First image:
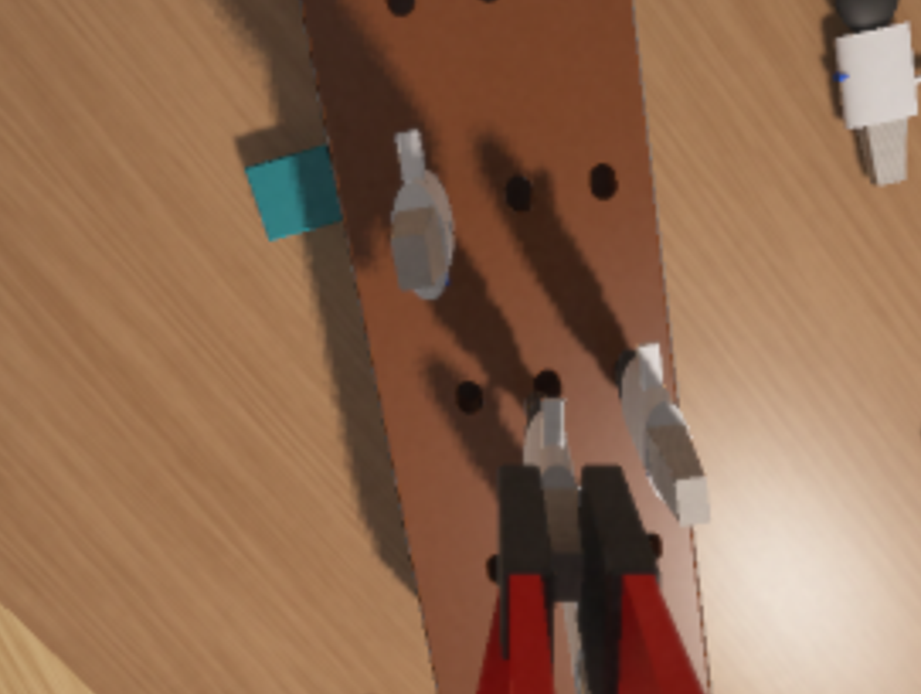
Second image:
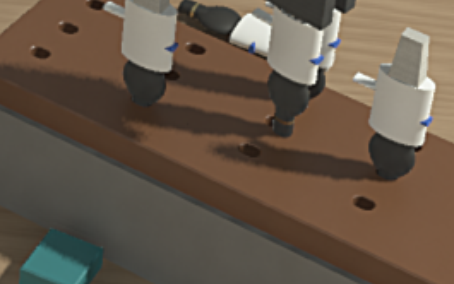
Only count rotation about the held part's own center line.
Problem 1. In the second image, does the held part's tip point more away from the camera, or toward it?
Away
